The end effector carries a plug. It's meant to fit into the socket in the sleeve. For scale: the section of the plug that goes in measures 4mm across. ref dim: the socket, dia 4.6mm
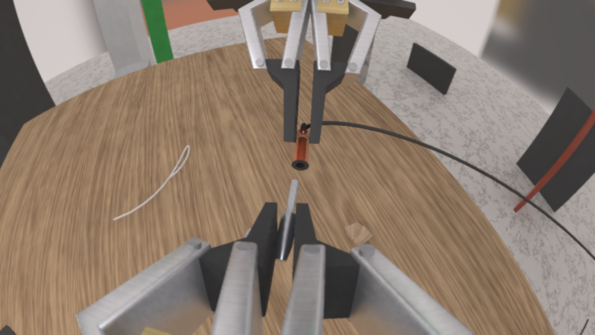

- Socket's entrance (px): (300, 165)
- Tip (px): (295, 180)
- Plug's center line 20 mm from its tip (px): (288, 219)
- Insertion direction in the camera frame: [0.08, -0.80, 0.59]
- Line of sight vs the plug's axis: 58°
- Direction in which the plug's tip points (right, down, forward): [0.15, -0.80, 0.58]
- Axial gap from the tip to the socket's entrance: 11.2 mm
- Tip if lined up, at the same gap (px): (298, 183)
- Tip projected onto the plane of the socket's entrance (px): (297, 162)
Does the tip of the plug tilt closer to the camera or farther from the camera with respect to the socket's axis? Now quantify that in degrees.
1° closer
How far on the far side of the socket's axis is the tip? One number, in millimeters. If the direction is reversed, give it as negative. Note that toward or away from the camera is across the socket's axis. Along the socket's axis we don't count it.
-2.4
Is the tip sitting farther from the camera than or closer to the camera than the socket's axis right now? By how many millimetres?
2.4 mm closer
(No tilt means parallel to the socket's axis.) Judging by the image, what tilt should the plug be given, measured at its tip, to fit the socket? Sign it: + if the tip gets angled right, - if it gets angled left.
-4°
